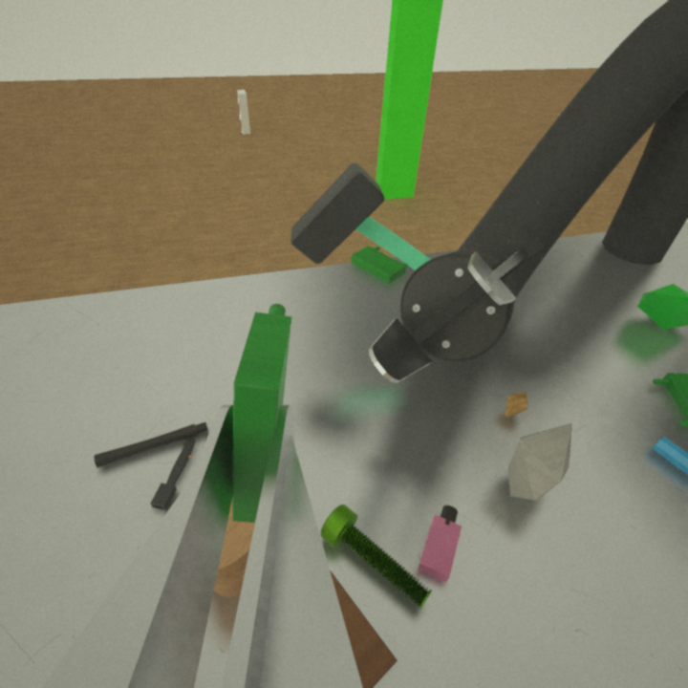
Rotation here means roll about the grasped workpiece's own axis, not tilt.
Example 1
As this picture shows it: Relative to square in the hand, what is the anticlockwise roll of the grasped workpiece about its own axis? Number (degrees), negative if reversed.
-9

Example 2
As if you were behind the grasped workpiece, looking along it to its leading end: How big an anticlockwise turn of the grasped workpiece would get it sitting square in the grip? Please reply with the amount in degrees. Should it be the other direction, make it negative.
9

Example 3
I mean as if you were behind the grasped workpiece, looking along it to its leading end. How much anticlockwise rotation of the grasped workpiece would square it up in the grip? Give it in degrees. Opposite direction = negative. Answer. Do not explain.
9

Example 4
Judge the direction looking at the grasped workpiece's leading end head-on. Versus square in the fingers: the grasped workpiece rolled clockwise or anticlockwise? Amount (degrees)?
9° anticlockwise
